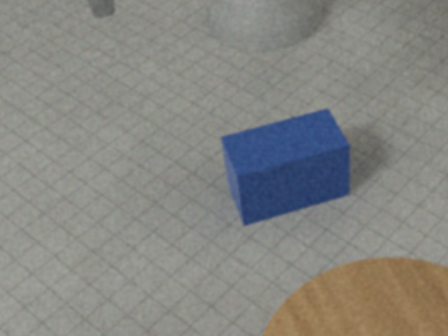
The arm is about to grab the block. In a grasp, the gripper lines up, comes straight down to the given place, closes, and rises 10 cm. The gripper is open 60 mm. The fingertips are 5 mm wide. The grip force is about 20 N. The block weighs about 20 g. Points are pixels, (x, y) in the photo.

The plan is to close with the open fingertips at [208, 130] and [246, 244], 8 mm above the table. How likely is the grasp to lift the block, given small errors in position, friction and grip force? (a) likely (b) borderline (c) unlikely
b
